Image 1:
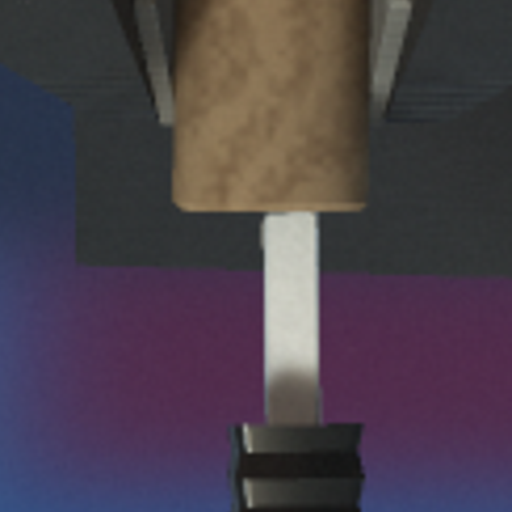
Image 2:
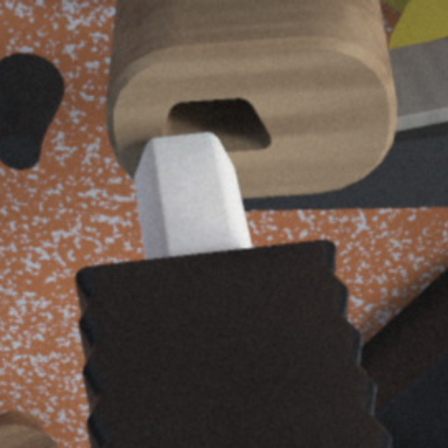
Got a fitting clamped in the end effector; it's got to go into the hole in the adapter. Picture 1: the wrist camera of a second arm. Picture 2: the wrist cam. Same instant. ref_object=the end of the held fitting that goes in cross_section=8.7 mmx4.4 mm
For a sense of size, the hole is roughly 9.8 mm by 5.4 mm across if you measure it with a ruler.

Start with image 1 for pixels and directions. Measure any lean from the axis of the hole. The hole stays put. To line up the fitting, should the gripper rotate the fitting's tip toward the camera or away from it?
Rotate the tip 7.3° toward the camera.

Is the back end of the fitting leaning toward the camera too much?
Yes

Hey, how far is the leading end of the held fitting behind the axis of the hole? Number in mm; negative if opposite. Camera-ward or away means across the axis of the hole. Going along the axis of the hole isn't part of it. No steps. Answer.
2.9

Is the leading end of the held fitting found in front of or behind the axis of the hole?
behind

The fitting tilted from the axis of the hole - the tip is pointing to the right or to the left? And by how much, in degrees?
1.2 degrees left

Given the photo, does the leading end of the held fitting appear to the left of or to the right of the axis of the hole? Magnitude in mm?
2.1 mm right

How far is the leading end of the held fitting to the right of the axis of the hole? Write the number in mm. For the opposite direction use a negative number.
2.1

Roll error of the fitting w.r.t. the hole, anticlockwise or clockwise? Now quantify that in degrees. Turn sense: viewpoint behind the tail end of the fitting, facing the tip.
3.3 degrees clockwise
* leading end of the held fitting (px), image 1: (289, 216)
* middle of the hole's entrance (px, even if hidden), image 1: (265, 209)
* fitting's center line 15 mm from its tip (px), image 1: (291, 387)
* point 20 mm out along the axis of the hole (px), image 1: (263, 439)
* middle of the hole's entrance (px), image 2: (213, 127)
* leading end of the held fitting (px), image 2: (182, 155)
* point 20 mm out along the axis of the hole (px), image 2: (213, 293)
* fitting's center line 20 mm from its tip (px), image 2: (212, 323)
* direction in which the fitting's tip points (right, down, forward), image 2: [-0.17, -0.76, 0.63]
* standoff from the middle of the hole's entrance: 0.7 mm
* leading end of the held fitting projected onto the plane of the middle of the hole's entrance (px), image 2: (182, 149)
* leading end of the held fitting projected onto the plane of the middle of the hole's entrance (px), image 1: (289, 208)

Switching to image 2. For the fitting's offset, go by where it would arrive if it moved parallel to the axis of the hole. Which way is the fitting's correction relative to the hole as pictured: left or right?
Right

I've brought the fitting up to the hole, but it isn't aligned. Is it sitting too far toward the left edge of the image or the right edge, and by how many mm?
The left edge, 2.6 mm

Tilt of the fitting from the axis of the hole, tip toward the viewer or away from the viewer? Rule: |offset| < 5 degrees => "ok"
ok
